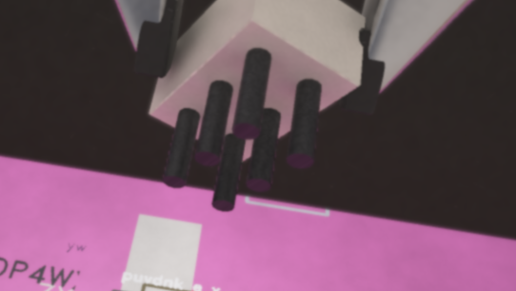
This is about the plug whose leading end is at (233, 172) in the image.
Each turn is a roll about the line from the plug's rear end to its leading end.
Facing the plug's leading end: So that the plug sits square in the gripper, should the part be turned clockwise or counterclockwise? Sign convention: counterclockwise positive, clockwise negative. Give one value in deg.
28
